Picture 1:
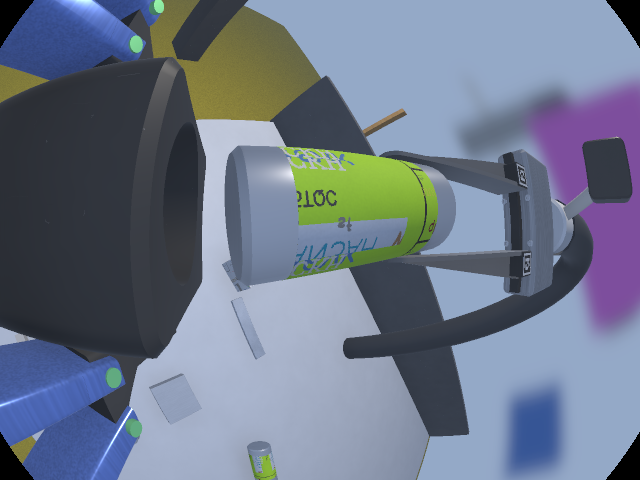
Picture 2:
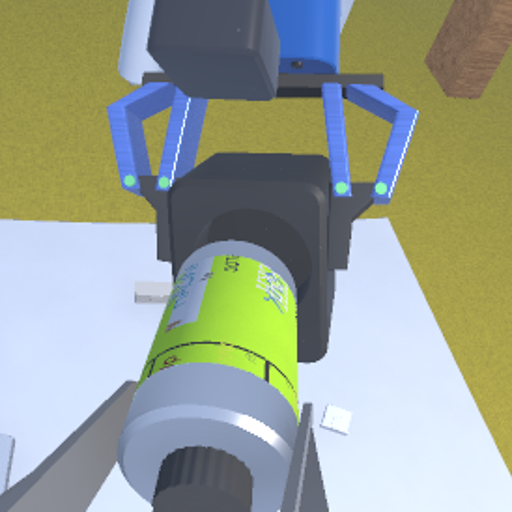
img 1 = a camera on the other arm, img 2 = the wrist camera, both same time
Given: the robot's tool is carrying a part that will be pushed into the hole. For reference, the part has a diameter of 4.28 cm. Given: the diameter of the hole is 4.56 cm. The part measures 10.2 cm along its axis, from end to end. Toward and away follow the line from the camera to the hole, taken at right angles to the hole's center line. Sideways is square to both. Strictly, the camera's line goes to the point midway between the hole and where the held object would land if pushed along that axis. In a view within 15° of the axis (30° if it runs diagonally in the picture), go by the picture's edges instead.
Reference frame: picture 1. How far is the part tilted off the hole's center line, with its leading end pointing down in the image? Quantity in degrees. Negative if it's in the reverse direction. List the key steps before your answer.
Leading end at (230, 216)
50 mm back along its center line: (362, 209)
If it were straight, that would be at (371, 222)
The difference has a component of 12.5 px up in the image
At about 2.59 px/mm, that's 12.5 / 2.59 = 4.8 mm
Its rear end leans asin(4.8 / 50) = 6° that way, so its leading end points down in the image
Final answer: +6
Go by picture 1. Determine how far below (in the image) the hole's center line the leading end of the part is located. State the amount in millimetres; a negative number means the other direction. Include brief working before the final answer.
Leading end at (230, 216), hole at (185, 203)
Gap along the axis ≈ 13.5 mm
Pushed straight in, it lands at (188, 216)
Its miss has a component of 12.5 px down in the image
Scale that way ≈ 3.42 px/mm
Offset = 12.5 / 3.42 = 3.7 mm
Final answer: +3.7
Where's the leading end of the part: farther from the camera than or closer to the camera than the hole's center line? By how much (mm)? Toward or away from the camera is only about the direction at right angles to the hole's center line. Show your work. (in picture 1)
Picture 1: leading end at (230, 216), hole at (185, 203)
Picture 2: leading end at (236, 291), hole at (251, 266)
Let g be the gap along the axis, d the offset away from picture 1's camera, and s the offset downward in picture 1
s ≈ 3.7 mm
In picture 1 it looks 14.1 mm out along the axis: 0.98 g + 0.2 d - 0.01 s = 14.1
In picture 2 it looks 10.6 mm out along the axis: 0.4 g + 0.77 d + 0.5 s = 10.6
Solving: g = 13.5 mm, d = 4.3 mm
Final answer: 4.3 mm farther
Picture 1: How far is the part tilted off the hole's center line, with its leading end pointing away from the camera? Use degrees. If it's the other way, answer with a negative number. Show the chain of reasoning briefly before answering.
If it were straight, the part would be seen about 90° from end-on
It's seen about 97° from end-on
Its rear end leans 97 - 90 = 7° farther from the camera, so its leading end points closer to the camera
Final answer: -7
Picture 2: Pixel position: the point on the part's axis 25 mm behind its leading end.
(229, 330)
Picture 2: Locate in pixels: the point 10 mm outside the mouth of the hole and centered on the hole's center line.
(246, 276)
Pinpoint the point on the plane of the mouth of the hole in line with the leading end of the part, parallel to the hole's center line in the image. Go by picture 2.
(243, 278)
